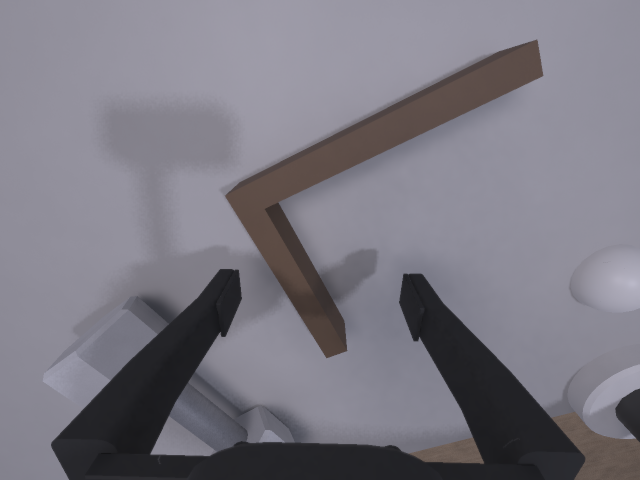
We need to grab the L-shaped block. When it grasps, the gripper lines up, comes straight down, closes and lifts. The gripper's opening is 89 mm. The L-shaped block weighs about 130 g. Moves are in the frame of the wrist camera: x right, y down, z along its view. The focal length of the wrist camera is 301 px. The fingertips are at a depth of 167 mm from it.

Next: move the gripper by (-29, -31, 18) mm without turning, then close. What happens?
It's held firmly, and lifts cleanly.

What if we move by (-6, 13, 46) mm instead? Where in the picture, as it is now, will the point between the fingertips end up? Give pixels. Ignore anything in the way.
(312, 294)

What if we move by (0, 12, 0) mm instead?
(320, 308)

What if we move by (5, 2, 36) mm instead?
(327, 281)

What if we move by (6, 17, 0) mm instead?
(331, 317)

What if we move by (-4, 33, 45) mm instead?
(314, 323)

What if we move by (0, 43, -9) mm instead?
(320, 371)

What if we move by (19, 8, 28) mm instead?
(349, 291)
